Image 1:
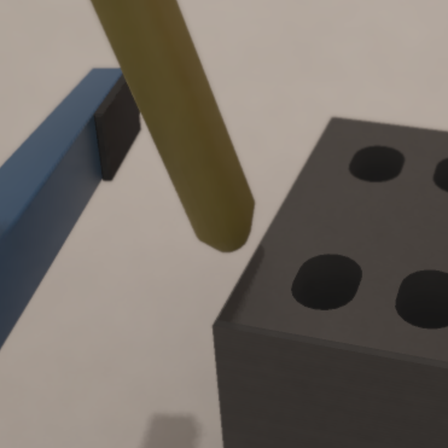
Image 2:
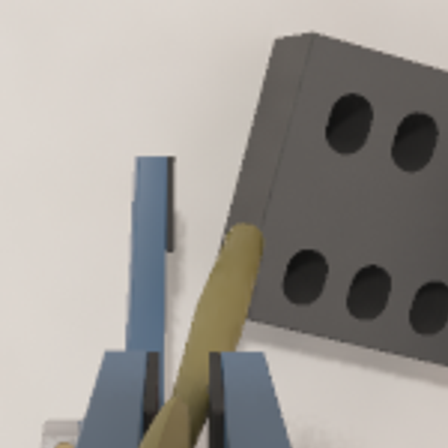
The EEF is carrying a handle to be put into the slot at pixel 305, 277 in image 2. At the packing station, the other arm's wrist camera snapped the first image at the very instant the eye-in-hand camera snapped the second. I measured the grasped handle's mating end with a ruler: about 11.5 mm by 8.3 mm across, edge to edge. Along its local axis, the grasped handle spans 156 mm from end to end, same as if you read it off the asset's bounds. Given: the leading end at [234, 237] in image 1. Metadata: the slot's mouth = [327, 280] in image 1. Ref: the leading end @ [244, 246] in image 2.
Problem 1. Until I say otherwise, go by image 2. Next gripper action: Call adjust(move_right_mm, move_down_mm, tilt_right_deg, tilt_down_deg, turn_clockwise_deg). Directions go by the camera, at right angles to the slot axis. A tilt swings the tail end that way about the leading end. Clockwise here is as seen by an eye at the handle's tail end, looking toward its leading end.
adjust(14.1, 7.5, 14, -4, 3)
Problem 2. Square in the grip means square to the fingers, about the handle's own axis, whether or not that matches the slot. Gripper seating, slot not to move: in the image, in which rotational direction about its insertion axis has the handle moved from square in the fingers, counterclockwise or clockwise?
Clockwise
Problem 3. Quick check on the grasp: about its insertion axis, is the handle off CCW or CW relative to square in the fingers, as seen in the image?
CW
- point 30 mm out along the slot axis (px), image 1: [326, 95]
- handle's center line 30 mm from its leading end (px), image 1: [163, 68]
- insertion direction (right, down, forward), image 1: [-0.02, 0.88, 0.47]
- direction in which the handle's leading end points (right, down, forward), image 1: [0.23, 0.82, 0.52]
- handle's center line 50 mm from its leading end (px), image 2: [222, 309]
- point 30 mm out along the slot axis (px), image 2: [341, 305]
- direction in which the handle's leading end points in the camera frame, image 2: [0.13, -0.35, 0.93]
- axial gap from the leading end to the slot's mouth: 2 mm
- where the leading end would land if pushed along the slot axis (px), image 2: [242, 244]
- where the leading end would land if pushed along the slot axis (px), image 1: [234, 249]
